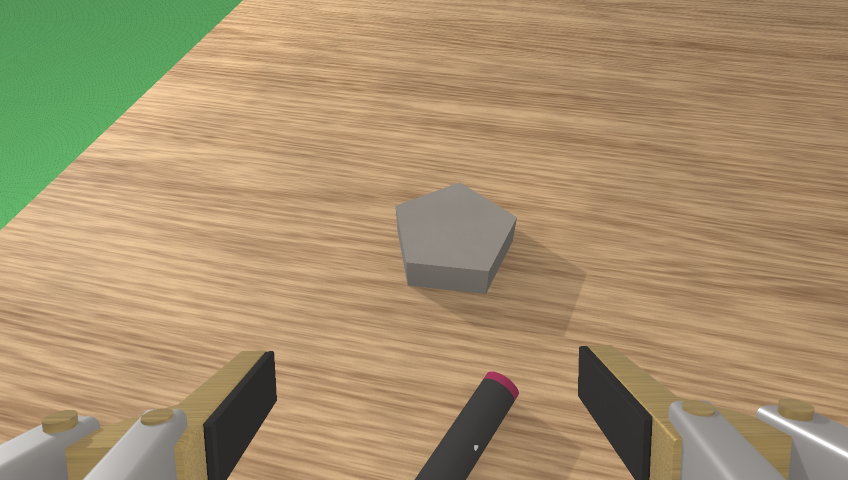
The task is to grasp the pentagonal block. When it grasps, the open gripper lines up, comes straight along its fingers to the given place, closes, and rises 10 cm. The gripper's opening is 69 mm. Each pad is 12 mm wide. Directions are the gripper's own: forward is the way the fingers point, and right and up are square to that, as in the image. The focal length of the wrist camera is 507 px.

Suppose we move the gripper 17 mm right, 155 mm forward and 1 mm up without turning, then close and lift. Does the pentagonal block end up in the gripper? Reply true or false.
true

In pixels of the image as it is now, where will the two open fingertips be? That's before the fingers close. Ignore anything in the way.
(391, 255) and (521, 253)

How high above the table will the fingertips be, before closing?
9 mm
